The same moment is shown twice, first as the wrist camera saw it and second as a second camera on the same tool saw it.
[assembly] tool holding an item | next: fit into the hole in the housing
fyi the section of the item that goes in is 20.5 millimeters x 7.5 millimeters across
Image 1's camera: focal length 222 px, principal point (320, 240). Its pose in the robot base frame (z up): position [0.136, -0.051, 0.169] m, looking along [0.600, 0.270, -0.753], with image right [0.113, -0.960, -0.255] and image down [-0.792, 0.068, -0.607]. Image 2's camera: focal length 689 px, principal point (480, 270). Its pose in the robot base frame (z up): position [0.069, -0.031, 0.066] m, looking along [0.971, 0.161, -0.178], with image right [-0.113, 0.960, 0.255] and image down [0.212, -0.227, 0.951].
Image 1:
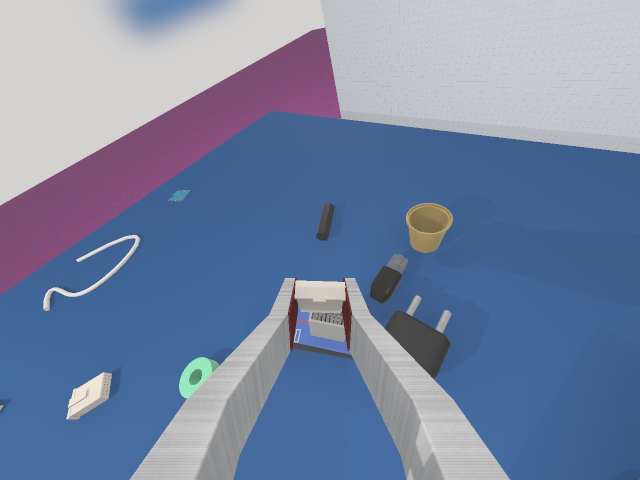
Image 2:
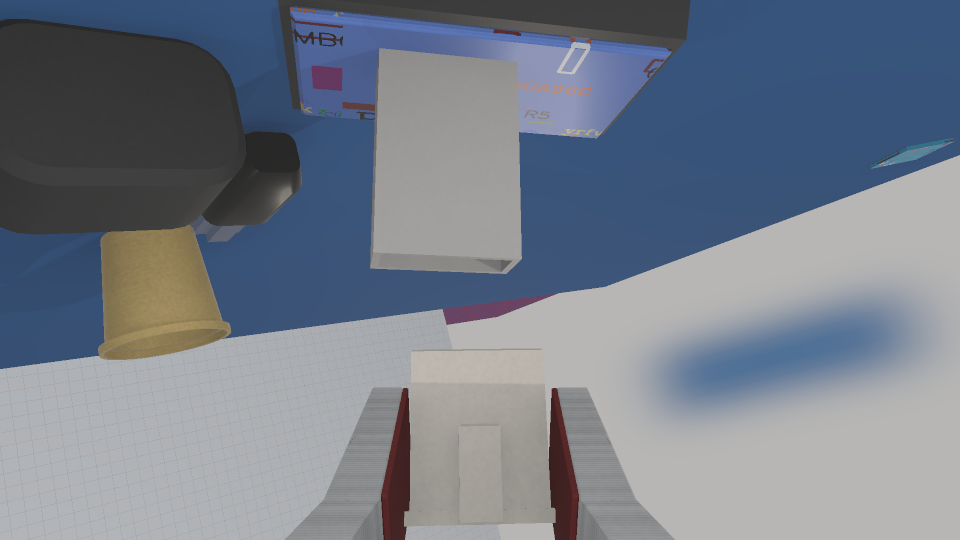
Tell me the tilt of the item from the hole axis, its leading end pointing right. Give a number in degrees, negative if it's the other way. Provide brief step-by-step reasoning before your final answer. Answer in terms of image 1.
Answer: Leading end at (321, 305)
20 mm back along its center line: (320, 293)
If it were straight, that would be at (320, 290)
The difference has a component of 0.4 px left
At about 2.18 px/mm, that's 0.4 / 2.18 = 0.2 mm
Its rear end leans asin(0.2 / 20) = 1° that way, so its leading end points right
Answer: +1
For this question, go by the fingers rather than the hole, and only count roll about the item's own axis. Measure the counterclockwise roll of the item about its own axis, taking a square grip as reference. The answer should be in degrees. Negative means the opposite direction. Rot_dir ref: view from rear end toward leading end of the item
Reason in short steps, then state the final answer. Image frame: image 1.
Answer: Across its leading end, its midline runs from (301, 304) to (340, 306)
Square in the fingers, that would run from (301, 305) to (340, 305)
So it's rolled about 2° clockwise
Answer: -2
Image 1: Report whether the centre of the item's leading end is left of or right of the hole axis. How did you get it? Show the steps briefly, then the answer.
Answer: Leading end at (321, 305), hole at (330, 315)
Gap along the axis ≈ 14.7 mm
Pushed straight in, it lands at (321, 314)
Its miss has a component of 9.0 px left
Scale that way ≈ 1.71 px/mm
Offset = 9.0 / 1.71 = 5.3 mm
Answer: Left
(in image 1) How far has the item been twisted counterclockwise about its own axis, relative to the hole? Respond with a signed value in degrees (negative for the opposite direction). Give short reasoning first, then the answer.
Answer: Across its leading end, its midline runs from (301, 304) to (340, 306)
Matched to the hole, that would run from (302, 302) to (340, 309)
So it's rolled about 9° counterclockwise
Answer: +9
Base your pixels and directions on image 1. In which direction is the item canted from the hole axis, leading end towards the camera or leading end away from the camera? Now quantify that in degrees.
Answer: Away, 5°
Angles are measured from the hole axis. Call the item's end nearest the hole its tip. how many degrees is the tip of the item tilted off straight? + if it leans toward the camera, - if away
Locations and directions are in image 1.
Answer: -5°
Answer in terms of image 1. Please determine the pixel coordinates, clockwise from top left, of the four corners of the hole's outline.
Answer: (313, 305), (348, 312), (347, 326), (310, 318)
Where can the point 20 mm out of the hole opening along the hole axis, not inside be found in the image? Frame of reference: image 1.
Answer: (331, 303)
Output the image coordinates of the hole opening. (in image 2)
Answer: (444, 263)
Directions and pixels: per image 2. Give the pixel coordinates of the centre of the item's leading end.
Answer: (476, 353)
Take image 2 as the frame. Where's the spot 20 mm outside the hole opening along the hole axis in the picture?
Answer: (443, 386)
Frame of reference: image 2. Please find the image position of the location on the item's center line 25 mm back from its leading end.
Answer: (479, 518)
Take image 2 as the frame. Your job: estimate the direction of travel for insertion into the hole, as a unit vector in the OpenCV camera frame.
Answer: [-0.01, -0.97, 0.23]
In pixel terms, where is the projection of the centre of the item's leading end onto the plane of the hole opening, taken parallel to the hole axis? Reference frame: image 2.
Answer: (476, 264)
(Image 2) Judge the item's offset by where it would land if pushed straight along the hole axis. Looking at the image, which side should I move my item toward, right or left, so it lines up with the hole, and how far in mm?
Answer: Left, 5.3 mm
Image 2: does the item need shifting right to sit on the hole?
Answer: no
